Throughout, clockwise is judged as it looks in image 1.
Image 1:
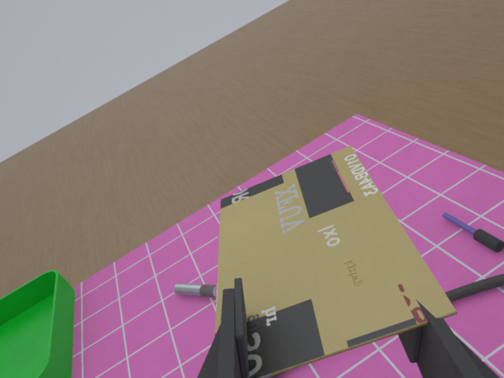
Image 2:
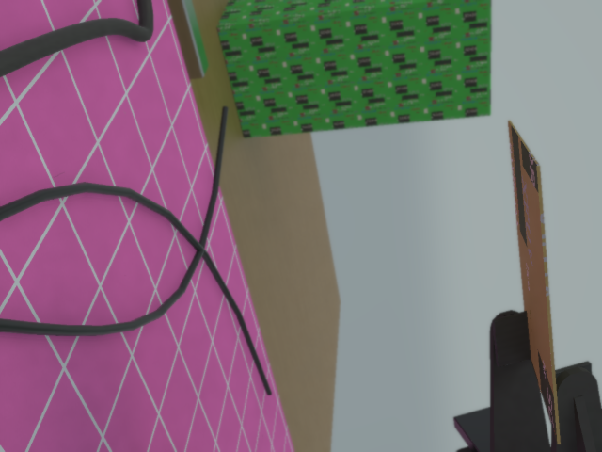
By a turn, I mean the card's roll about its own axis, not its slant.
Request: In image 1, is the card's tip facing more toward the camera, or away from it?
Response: away

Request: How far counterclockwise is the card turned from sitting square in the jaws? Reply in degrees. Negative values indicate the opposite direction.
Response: +19
